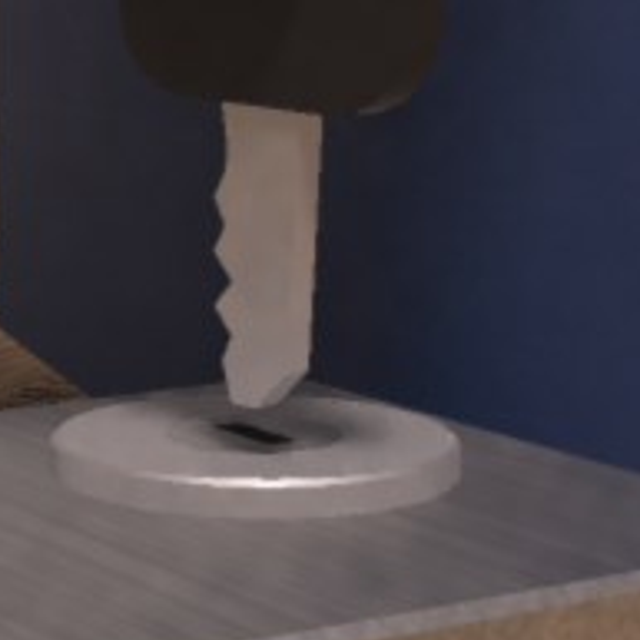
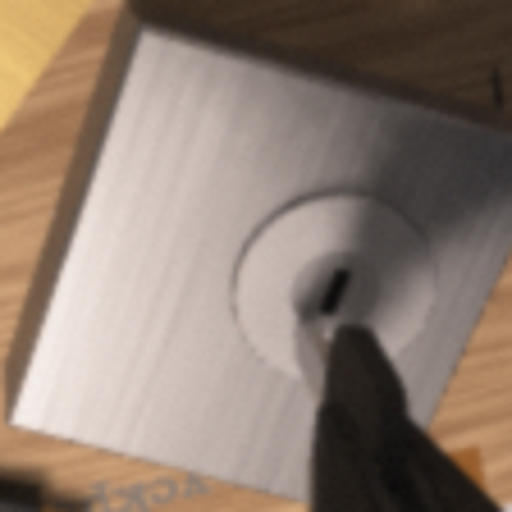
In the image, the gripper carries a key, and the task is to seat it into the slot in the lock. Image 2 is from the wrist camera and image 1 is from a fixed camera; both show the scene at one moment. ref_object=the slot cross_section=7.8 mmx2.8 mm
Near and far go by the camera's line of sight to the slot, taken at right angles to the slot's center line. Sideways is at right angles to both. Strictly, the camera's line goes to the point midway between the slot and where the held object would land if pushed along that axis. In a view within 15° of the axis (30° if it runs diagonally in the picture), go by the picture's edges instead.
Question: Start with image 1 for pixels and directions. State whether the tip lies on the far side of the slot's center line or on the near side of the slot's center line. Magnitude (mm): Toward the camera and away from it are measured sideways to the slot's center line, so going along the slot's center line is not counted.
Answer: near side, 6.9 mm
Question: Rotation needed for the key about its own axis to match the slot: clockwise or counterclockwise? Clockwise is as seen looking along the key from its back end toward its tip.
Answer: clockwise
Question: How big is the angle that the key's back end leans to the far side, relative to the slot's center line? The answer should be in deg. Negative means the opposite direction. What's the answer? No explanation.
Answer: -2.0
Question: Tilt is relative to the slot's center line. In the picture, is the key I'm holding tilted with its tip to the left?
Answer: Yes
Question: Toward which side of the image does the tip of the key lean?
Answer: Left
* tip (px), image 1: (254, 402)
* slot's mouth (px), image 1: (254, 434)
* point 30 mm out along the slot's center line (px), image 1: (260, 41)
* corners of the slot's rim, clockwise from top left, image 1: (210, 426), (240, 422), (299, 441), (268, 445)
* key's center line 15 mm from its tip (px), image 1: (264, 202)
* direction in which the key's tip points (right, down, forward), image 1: [-0.02, 0.96, 0.26]
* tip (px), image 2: (302, 327)
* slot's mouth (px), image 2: (334, 292)
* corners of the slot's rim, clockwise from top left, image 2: (335, 266), (353, 271), (333, 317), (317, 312)
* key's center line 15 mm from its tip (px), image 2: (323, 372)
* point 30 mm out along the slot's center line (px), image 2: (387, 373)
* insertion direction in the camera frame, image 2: [0.00, -0.38, 0.93]
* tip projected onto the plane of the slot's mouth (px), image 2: (297, 317)
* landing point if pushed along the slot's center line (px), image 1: (253, 453)
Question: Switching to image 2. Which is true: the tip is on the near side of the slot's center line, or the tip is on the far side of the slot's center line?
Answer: far side
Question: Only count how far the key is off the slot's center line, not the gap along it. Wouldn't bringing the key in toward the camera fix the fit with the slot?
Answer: Yes
